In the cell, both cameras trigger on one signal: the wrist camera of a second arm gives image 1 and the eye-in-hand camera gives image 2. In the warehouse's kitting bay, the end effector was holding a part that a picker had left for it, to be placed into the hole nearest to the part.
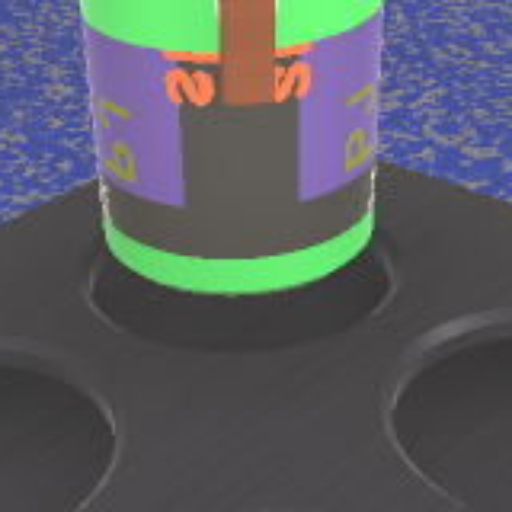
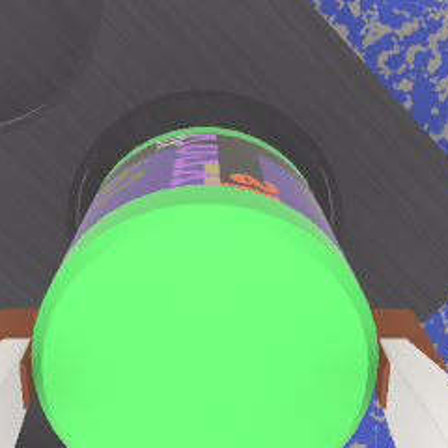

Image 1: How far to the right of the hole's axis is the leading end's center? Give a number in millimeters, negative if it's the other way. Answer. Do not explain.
0.0
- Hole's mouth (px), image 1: (239, 262)
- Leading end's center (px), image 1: (238, 231)
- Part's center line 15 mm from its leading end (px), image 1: (236, 161)
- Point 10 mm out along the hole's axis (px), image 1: (238, 218)
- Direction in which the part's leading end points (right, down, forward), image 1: [0.05, 0.78, 0.63]
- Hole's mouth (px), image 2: (204, 229)
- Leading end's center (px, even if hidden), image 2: (204, 239)
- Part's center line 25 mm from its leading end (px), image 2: (204, 285)
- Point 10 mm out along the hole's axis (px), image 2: (204, 244)
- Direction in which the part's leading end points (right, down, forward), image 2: [0.00, -0.34, 0.94]
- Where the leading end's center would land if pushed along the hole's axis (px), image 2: (204, 229)
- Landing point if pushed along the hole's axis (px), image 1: (239, 262)
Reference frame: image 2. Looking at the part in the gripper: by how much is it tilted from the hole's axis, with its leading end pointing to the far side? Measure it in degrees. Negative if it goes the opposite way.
0
